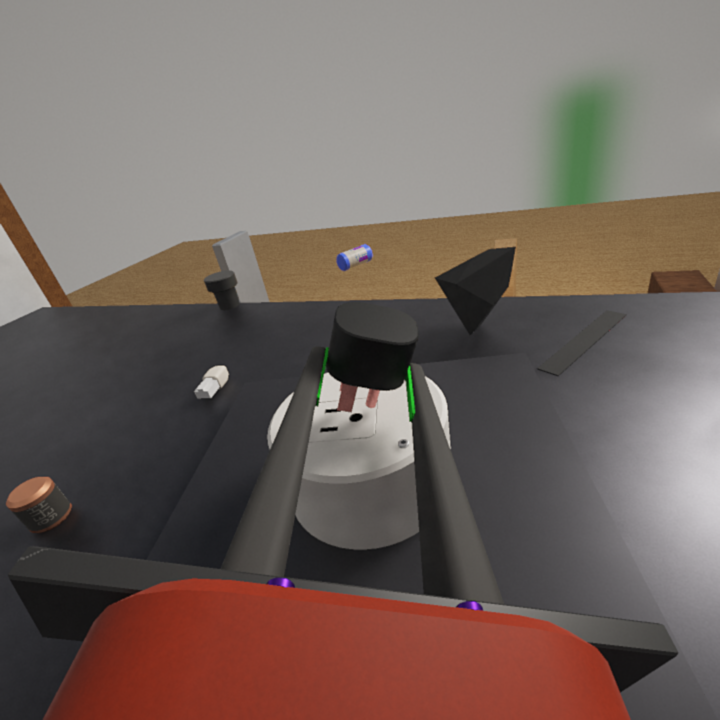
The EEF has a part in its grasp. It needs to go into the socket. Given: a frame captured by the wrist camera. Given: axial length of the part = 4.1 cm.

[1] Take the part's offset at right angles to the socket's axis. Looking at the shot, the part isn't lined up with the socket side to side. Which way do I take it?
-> Left
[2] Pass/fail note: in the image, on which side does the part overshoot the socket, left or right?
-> Right
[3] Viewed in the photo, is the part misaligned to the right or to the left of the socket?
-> Right
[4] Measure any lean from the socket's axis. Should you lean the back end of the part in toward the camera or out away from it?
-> away
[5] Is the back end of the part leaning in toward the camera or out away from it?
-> toward
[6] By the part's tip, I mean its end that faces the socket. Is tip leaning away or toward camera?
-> away
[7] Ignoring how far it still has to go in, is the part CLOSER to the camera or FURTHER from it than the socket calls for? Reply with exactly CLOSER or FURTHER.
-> FURTHER
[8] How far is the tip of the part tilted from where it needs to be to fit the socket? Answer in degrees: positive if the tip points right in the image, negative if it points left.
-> -20°
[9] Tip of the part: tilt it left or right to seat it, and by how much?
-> Right by 20°
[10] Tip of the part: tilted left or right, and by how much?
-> Left by 20°
